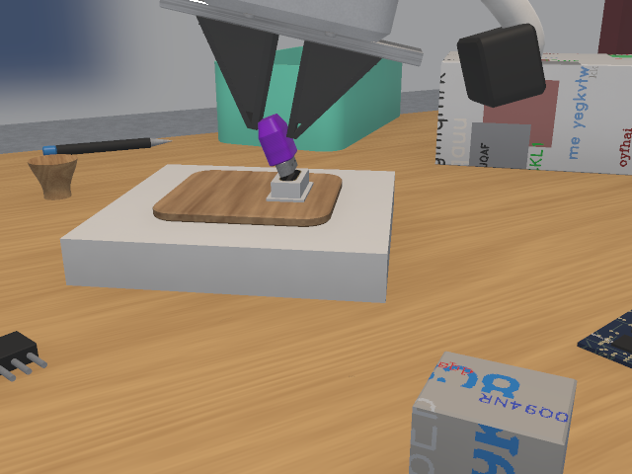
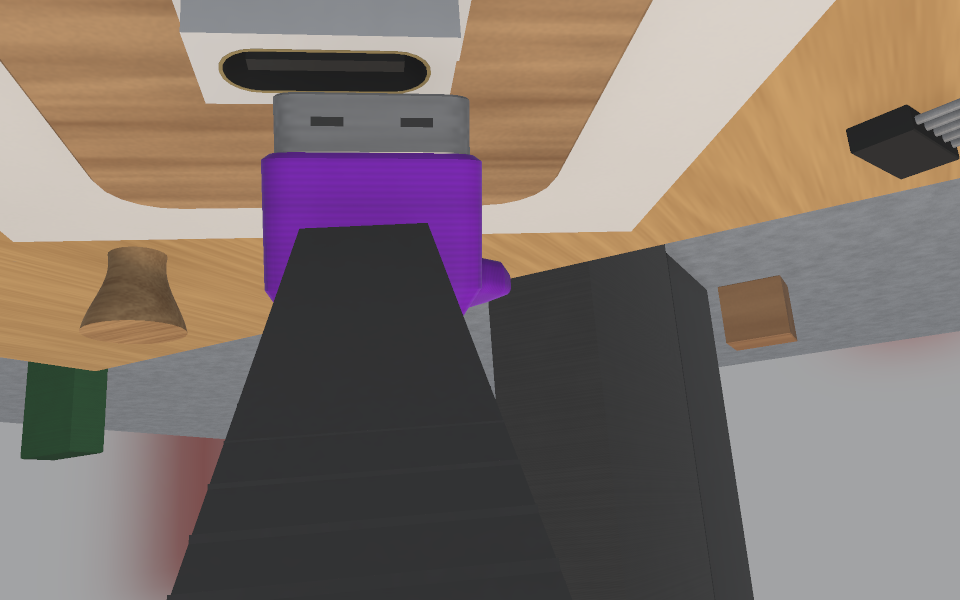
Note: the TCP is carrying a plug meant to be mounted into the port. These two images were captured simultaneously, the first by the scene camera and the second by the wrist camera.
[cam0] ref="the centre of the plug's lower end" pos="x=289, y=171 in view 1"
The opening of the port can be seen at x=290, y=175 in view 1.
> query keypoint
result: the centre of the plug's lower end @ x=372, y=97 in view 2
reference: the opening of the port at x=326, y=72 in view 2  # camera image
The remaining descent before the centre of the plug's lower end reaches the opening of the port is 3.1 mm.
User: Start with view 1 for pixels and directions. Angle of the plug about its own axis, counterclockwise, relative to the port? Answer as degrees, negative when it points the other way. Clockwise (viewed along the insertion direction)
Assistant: 2
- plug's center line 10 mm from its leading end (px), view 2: x=373, y=193
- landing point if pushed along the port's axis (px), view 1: x=289, y=177
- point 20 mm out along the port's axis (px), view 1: x=289, y=132
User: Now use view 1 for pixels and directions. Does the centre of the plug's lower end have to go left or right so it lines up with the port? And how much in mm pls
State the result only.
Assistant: 1 mm right
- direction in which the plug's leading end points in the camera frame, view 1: [0.36, 0.90, 0.26]
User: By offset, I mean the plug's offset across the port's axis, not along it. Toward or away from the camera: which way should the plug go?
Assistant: Away from the camera
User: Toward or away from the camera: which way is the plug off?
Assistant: Toward the camera
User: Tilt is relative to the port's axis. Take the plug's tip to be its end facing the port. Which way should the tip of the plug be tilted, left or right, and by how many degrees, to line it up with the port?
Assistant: Left, 21 degrees
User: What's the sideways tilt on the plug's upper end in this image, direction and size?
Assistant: Left, 21°
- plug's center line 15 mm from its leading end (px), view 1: x=276, y=140
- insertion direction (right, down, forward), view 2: [-0.07, -0.96, 0.27]
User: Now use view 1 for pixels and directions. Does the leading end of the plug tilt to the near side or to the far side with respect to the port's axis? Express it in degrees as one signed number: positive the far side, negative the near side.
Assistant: -5
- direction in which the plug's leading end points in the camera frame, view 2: [0.00, -1.00, -0.10]
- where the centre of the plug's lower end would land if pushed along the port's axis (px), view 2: x=371, y=71
